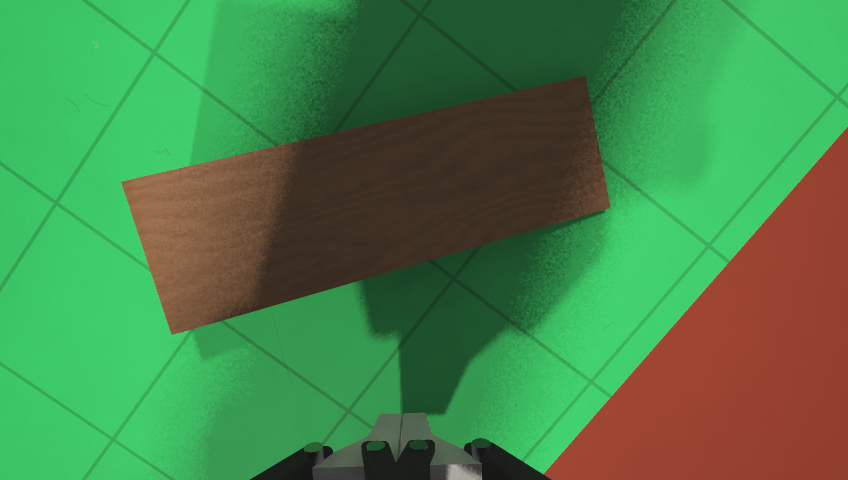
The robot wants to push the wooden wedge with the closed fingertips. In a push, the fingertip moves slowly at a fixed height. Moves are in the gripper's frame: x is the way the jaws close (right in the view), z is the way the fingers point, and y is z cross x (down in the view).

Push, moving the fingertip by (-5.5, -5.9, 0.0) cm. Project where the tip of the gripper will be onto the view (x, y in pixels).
(194, 252)

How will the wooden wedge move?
It slides, and turns clockwise by about 30° (seen from above).

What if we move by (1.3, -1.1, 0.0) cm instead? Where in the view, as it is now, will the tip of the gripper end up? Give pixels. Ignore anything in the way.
(449, 412)

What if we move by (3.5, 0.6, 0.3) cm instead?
(524, 460)
